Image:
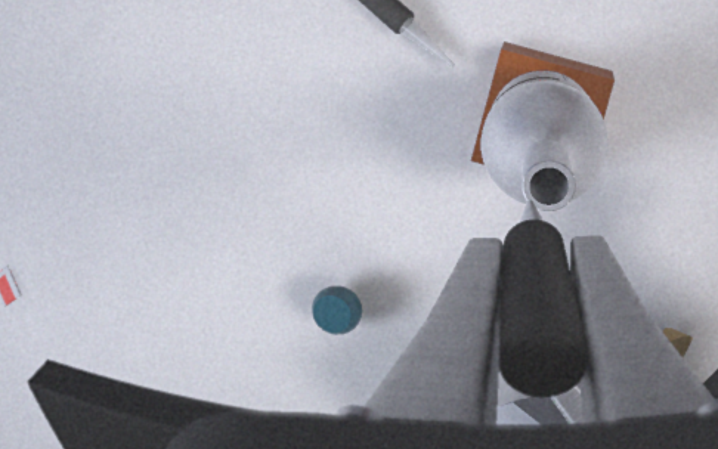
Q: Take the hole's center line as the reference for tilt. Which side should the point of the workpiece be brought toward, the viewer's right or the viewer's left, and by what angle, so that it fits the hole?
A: The viewer's right, 2°

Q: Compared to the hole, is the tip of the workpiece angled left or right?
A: Left.

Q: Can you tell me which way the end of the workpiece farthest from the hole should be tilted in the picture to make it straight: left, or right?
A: Left

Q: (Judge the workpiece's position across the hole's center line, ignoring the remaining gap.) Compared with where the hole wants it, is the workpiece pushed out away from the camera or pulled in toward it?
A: Pushed out

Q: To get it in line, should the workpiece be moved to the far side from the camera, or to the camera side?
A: To the camera side, 2 mm.

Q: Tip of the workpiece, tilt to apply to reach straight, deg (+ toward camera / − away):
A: -2°

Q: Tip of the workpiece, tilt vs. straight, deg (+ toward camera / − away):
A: 2°

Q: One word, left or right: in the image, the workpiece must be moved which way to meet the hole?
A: right

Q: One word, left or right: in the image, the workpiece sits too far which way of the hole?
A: left
